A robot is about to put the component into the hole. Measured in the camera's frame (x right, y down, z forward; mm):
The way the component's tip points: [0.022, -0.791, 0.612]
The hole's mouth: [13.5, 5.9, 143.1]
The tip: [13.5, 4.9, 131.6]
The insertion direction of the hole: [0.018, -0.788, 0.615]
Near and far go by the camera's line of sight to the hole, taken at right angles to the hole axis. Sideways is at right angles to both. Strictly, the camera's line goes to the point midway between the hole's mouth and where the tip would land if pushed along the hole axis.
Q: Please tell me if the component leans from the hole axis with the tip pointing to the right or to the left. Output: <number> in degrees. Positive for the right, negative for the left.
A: 0

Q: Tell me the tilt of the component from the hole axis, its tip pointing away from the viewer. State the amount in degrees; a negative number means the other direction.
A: 0

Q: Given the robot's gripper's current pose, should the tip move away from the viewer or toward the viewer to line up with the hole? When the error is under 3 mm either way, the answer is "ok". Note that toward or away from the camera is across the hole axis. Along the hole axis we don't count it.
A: away

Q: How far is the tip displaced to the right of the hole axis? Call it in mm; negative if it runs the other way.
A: 1.2
